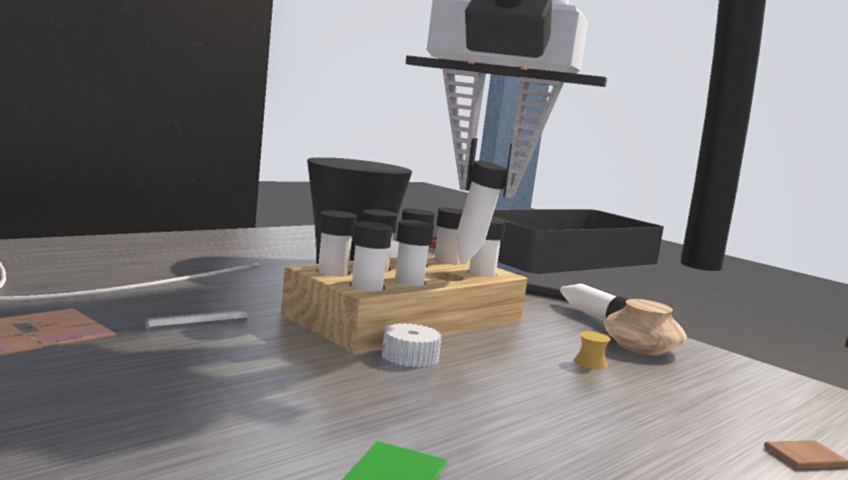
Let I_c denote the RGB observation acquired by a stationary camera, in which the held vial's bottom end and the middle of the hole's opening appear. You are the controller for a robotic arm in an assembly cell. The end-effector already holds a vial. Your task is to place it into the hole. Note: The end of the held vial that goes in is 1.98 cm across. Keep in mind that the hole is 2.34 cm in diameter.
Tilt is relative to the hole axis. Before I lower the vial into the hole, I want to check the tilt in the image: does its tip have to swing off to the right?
Yes
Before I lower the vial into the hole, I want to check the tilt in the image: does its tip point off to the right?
No
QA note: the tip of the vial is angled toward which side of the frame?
Left
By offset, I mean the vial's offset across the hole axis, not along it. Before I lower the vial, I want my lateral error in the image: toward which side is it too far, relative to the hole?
The right.
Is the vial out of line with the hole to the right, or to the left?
right
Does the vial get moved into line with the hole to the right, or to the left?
left
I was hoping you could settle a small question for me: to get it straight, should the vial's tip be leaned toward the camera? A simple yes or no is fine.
Yes
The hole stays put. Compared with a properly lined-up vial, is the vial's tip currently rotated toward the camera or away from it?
The tip is rotated 6° away from the camera.
